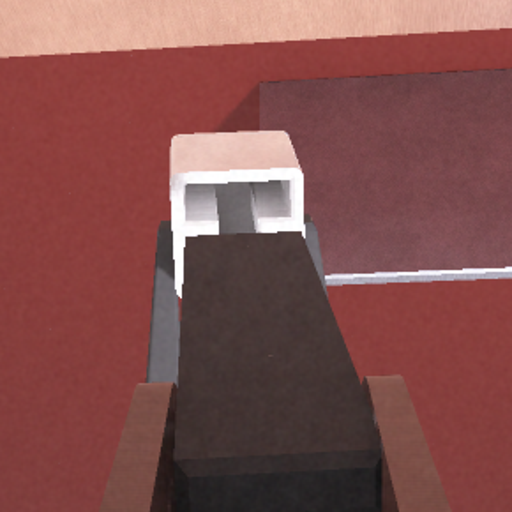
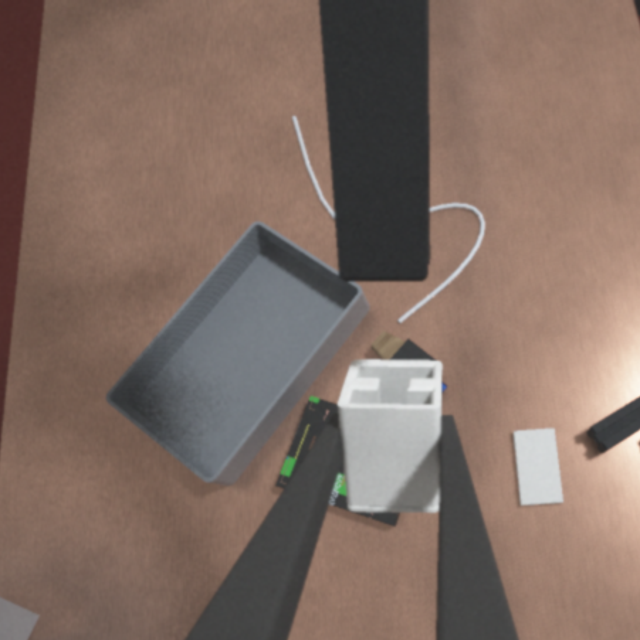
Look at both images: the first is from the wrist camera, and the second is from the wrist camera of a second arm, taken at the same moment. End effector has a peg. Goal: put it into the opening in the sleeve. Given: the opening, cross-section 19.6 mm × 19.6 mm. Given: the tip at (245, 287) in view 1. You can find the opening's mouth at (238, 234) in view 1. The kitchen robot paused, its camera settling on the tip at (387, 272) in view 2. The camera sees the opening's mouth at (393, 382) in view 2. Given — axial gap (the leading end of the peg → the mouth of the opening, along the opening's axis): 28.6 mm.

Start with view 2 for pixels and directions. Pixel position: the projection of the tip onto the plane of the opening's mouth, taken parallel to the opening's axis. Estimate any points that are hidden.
(391, 382)
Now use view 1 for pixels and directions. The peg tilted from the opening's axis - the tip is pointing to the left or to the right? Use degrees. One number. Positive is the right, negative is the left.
0.0
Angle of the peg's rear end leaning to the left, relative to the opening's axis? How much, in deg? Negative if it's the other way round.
0.0
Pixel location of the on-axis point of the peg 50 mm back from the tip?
(259, 386)
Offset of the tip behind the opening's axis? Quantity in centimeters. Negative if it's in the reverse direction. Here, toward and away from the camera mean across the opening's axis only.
0.0
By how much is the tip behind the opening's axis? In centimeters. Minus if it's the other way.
0.0
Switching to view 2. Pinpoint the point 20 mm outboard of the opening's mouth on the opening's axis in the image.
(390, 307)
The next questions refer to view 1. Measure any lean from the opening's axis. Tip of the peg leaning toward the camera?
No
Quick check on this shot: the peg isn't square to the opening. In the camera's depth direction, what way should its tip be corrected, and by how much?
Toward the camera, 5.2°
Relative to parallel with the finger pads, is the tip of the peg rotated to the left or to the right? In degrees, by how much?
left, 2.6°
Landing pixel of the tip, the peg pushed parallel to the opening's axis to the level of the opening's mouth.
(237, 236)
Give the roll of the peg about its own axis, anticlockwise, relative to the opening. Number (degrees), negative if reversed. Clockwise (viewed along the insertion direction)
0.0
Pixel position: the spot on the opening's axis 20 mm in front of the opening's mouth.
(244, 269)
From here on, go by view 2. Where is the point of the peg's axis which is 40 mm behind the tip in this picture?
(380, 70)
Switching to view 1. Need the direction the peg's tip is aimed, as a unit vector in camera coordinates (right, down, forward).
[-0.06, -0.28, 0.96]
